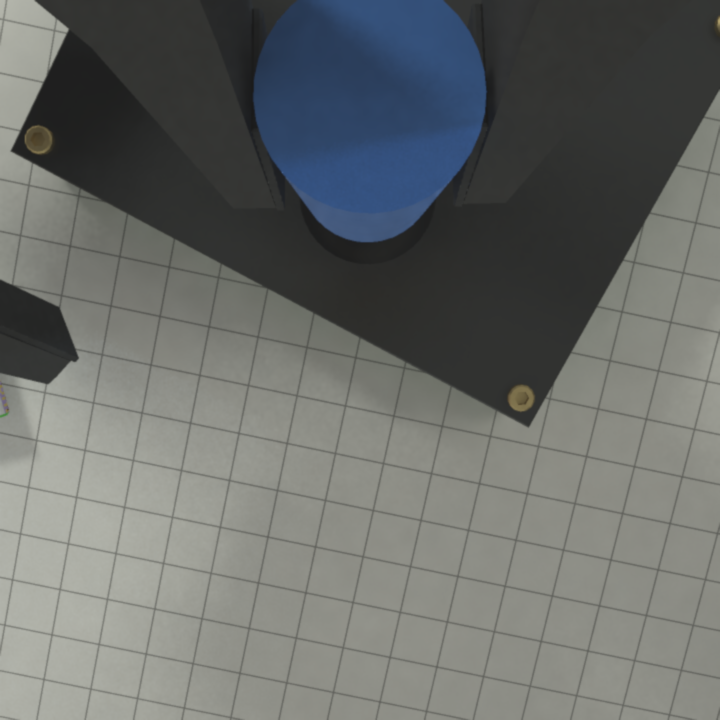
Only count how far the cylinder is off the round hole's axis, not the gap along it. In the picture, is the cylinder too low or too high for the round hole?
It's too high in the picture.
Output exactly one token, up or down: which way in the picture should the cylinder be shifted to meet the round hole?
down
